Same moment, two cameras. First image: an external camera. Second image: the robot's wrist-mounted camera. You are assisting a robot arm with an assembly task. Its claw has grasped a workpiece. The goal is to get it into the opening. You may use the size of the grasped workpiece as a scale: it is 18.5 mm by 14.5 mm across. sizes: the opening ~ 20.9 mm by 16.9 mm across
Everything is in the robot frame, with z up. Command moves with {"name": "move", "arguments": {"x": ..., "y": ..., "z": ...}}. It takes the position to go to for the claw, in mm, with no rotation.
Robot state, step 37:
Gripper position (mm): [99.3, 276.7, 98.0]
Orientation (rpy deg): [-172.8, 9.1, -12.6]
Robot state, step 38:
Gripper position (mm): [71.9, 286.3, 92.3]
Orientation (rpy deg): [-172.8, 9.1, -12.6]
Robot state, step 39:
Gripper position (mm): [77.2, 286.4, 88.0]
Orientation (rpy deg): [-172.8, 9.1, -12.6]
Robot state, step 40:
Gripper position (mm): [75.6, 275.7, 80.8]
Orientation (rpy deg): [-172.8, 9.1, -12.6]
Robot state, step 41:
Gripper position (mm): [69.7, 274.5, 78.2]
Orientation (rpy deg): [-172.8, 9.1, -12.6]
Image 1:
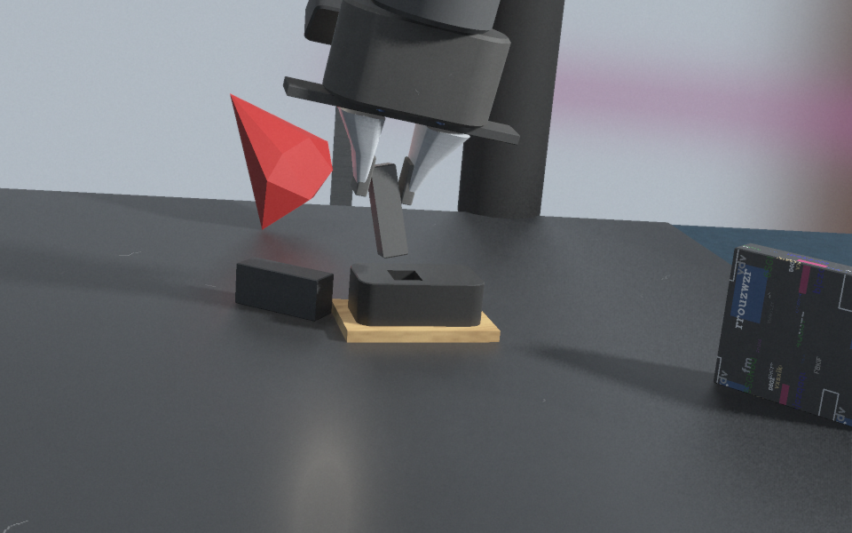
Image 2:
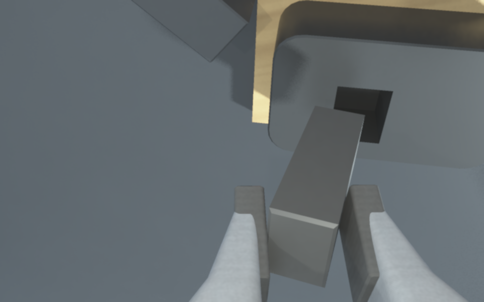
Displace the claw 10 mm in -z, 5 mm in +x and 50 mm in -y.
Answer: {"name": "move", "arguments": {"x": 74.7, "y": 224.5, "z": 68.2}}
